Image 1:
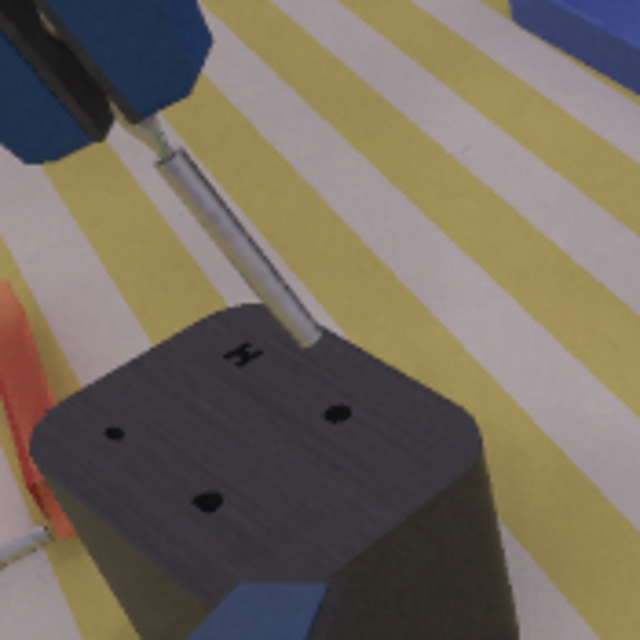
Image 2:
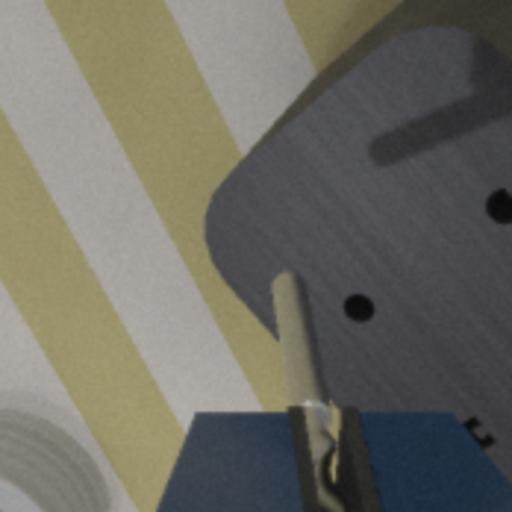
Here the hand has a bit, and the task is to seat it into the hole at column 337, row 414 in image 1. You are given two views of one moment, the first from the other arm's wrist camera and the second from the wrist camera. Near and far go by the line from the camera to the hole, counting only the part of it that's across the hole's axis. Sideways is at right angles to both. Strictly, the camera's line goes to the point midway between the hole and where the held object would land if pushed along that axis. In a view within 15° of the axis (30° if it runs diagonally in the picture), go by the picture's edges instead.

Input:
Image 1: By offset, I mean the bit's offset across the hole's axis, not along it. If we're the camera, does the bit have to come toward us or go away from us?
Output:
away from us

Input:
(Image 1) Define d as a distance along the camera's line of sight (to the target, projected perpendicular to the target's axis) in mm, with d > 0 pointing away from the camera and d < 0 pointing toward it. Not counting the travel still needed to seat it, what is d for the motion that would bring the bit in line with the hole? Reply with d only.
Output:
13.5

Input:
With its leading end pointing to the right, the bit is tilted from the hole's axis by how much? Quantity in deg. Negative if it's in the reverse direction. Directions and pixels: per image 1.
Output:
19

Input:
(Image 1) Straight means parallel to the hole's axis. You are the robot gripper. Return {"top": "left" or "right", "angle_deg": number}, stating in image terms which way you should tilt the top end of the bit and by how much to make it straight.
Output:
{"top": "right", "angle_deg": 19}
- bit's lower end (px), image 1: x=311, y=339
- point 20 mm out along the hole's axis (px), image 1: x=300, y=295
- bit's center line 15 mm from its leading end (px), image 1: x=232, y=239
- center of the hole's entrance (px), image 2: x=358, y=308
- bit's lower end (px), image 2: x=288, y=285
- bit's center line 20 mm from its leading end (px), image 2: x=306, y=384
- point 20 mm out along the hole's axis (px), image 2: x=320, y=385
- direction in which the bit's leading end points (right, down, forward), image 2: [0.00, -0.52, 0.85]
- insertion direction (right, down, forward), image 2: [0.34, -0.49, 0.81]
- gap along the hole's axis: 22.4 mm
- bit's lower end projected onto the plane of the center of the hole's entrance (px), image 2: x=337, y=208
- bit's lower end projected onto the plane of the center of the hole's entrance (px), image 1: x=354, y=475
